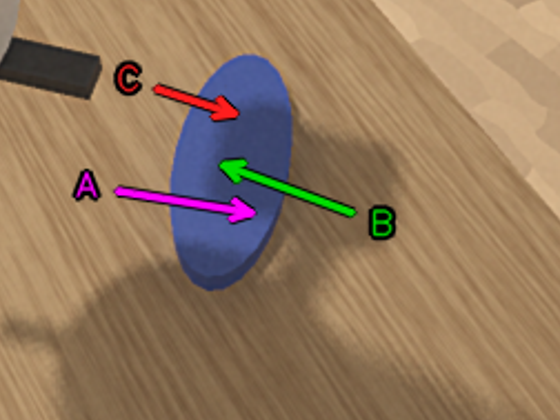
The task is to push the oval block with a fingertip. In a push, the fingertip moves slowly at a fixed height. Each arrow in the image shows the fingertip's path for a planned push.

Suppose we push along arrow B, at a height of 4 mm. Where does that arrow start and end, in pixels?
From [351, 212] to [223, 165]

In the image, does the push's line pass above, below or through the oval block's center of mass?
Through it

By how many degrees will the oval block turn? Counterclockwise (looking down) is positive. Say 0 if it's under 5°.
0
